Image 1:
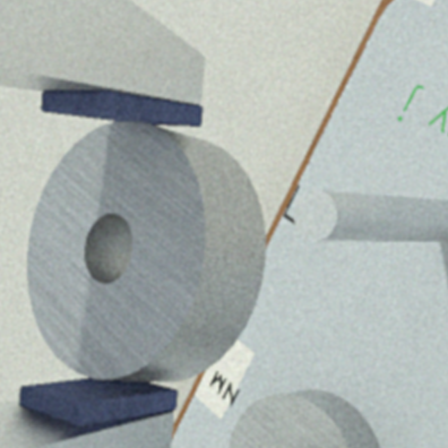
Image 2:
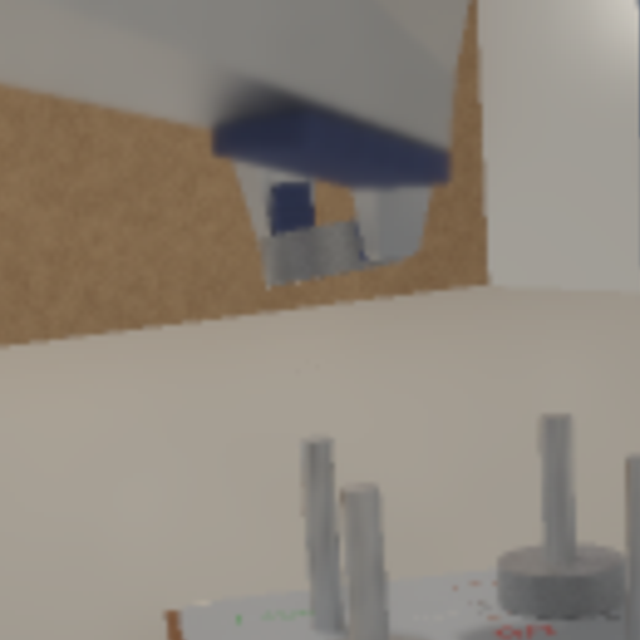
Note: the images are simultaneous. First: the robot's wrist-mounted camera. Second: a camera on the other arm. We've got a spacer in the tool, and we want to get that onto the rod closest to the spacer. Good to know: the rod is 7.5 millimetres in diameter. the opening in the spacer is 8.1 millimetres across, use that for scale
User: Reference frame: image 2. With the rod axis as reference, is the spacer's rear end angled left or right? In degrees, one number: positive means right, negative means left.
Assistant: -6

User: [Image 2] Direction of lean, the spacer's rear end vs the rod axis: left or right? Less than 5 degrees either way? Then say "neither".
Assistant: Left

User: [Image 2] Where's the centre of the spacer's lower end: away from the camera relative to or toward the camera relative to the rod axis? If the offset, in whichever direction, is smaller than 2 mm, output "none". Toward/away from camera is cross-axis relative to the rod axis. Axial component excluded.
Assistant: Toward

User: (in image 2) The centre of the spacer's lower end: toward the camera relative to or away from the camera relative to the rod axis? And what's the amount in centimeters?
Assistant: 0.25 cm toward

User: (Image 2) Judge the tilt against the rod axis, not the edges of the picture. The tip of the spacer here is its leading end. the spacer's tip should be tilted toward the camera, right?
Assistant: no

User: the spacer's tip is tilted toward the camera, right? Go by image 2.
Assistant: yes
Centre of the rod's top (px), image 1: (315, 215)
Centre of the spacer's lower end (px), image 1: (170, 259)
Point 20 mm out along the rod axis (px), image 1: (230, 211)
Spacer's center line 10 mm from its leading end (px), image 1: (109, 248)
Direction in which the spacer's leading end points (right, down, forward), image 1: [0.73, 0.12, 0.67]
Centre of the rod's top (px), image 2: (314, 439)
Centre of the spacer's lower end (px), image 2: (333, 274)
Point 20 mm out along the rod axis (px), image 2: (308, 349)
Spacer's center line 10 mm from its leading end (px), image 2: (325, 228)
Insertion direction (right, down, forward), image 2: [0.08, 0.97, 0.24]
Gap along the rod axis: 3.59 cm
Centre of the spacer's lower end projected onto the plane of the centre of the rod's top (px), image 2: (345, 439)
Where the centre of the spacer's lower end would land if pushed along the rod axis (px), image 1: (335, 257)
